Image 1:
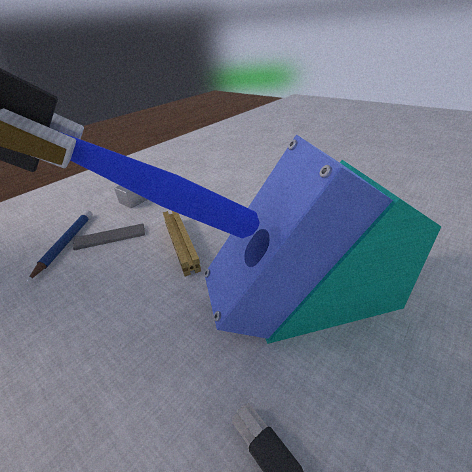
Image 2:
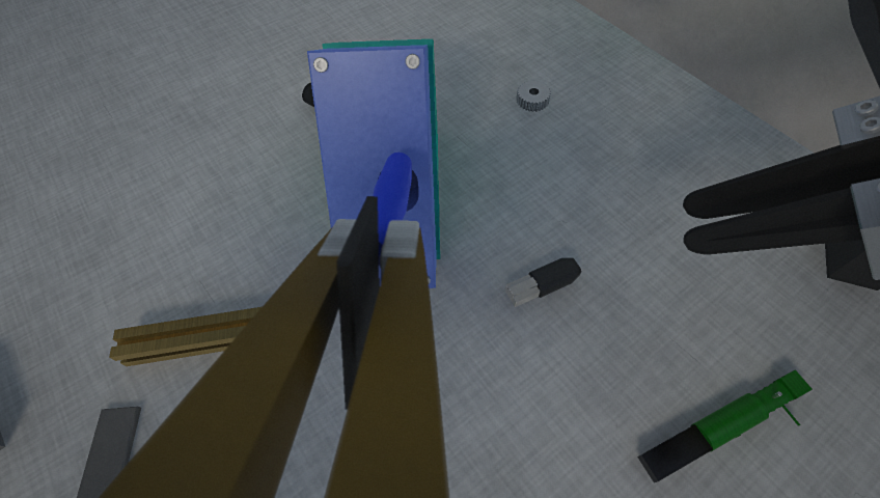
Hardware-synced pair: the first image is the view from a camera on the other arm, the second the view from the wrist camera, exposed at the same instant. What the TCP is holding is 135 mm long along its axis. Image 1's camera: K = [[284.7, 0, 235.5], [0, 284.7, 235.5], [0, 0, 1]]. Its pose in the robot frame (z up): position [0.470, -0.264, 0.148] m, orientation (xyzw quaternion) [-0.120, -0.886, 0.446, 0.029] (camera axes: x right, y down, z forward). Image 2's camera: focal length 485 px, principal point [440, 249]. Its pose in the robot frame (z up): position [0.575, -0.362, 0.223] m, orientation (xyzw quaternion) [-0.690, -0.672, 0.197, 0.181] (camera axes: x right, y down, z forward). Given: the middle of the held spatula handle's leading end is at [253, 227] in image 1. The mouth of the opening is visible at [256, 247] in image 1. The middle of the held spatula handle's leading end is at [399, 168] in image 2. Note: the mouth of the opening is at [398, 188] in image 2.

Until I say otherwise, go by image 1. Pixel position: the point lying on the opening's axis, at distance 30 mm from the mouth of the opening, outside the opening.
[210, 231]
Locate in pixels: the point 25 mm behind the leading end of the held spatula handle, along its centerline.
[213, 209]
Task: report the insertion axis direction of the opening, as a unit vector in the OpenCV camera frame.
[0.83, 0.30, 0.47]
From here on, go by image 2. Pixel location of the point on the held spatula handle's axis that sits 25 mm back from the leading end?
[395, 183]
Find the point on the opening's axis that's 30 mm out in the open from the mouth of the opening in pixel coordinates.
[392, 210]
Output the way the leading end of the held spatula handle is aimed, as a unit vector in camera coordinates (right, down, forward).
[-0.01, -0.37, 0.93]
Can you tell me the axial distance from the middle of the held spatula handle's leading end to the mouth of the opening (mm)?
10.9 mm
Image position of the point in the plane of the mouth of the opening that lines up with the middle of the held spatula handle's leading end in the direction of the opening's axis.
[401, 162]
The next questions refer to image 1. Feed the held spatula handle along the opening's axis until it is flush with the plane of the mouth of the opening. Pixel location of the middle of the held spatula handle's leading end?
[269, 233]
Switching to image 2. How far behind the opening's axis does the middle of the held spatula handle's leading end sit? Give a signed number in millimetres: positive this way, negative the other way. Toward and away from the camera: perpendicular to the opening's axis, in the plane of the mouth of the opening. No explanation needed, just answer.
-12.2
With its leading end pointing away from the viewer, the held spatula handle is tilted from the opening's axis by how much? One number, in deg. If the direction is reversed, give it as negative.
+2
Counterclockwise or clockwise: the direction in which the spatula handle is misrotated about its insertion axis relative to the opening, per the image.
clockwise
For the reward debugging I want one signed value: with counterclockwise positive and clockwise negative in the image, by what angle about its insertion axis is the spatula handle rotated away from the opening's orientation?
-3°
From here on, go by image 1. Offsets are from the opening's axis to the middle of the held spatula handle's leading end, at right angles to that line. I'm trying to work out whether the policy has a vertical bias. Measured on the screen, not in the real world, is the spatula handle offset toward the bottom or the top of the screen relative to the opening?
Top
